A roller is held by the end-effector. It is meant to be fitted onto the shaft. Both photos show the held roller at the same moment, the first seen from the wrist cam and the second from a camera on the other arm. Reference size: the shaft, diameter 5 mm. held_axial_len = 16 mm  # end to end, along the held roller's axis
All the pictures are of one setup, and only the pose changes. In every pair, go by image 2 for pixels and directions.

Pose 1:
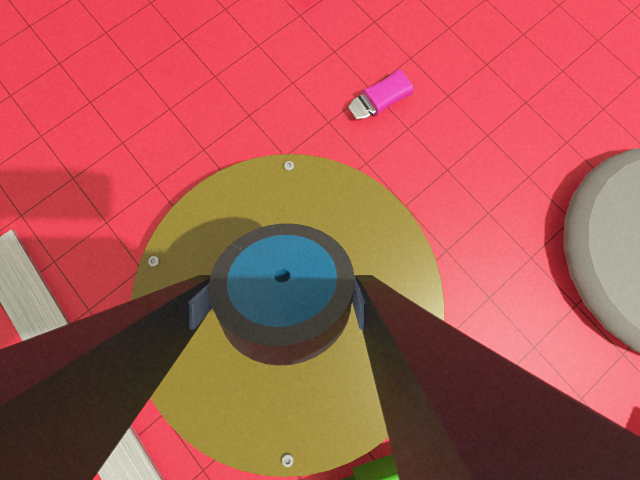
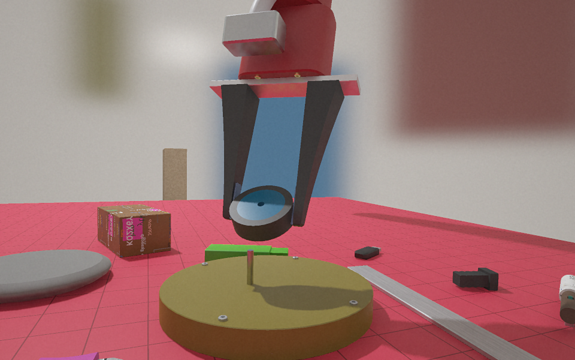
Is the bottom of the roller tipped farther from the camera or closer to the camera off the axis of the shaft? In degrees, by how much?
farther, 30°

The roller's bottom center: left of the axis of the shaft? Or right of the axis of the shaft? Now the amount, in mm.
right, 10.7 mm
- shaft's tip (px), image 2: (250, 250)
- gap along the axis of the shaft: 22.4 mm

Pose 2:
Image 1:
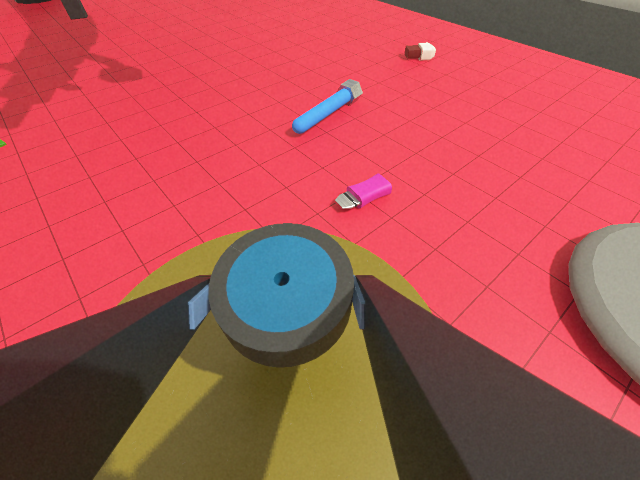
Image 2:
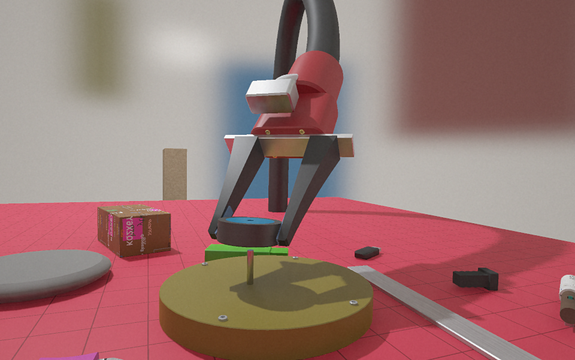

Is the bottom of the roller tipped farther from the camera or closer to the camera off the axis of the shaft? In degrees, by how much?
closer, 2°

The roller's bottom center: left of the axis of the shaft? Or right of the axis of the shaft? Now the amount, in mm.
left, 1.1 mm
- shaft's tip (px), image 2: (250, 250)
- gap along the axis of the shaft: 7.4 mm

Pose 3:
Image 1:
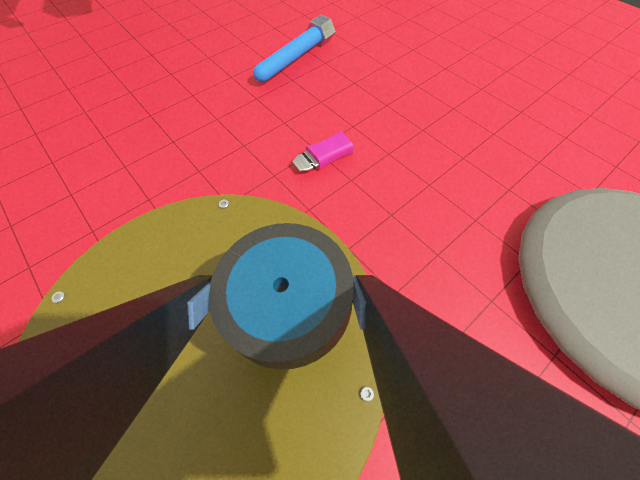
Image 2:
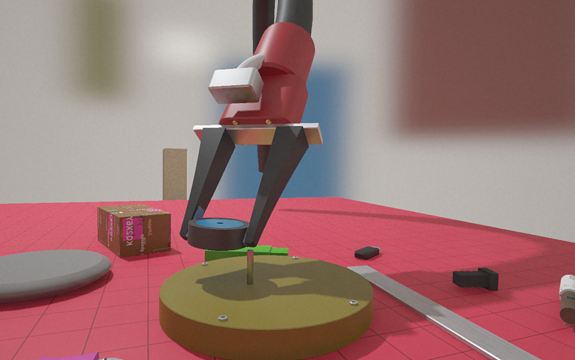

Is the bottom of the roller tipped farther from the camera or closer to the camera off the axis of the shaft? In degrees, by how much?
farther, 1°

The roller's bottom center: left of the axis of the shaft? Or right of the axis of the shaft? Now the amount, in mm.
left, 24.4 mm
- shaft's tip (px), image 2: (250, 250)
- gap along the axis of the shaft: 2.8 mm

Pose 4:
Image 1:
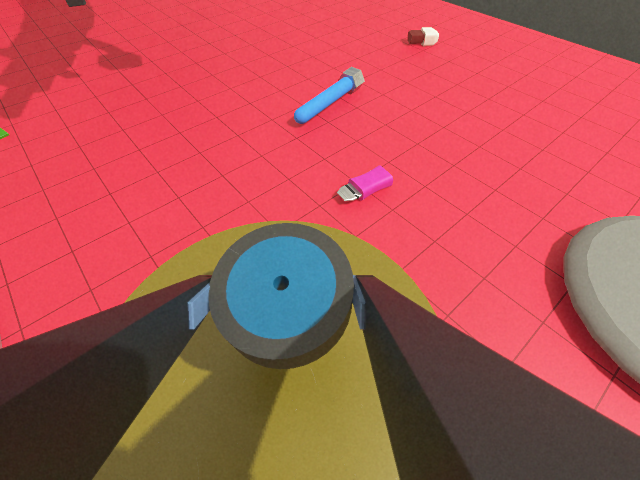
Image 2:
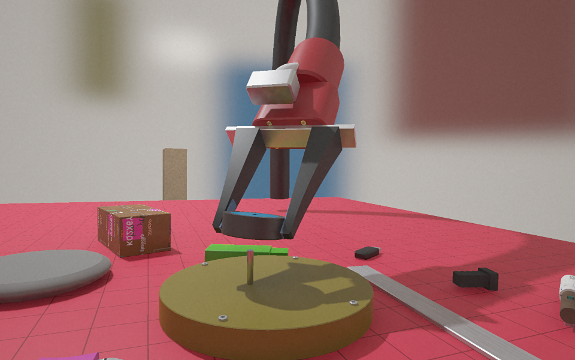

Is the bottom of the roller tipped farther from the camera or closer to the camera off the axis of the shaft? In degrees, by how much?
closer, 4°

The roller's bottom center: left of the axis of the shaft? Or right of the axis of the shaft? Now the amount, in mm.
right, 1.8 mm
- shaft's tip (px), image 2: (250, 250)
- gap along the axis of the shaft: 11.4 mm

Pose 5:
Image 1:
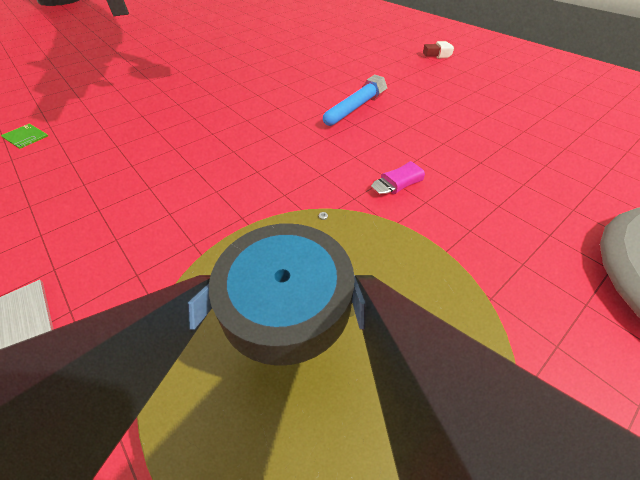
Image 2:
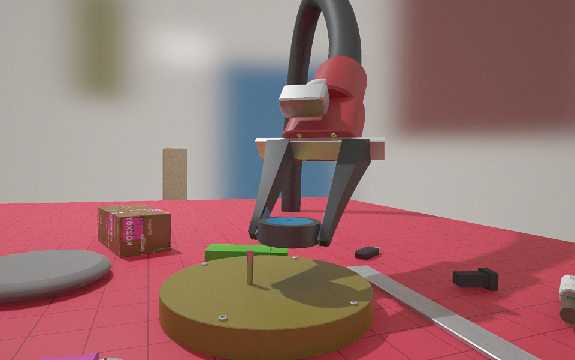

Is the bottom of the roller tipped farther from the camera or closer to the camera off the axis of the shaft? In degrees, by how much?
0°

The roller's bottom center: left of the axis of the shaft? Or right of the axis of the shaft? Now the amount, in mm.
right, 29.6 mm
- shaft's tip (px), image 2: (250, 250)
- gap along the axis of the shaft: 6.6 mm

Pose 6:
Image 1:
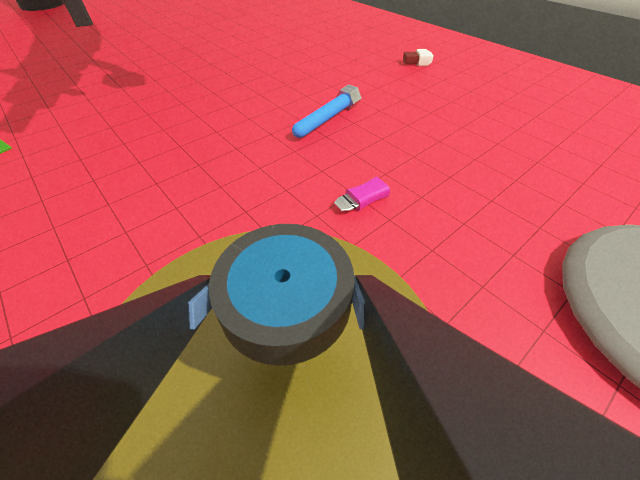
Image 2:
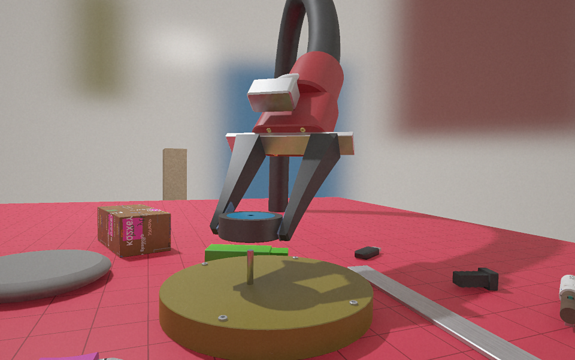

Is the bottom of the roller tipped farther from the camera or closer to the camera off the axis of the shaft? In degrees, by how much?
0°

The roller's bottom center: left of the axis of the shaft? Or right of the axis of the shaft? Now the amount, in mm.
0.0 mm
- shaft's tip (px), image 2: (250, 250)
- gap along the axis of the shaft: 10.9 mm
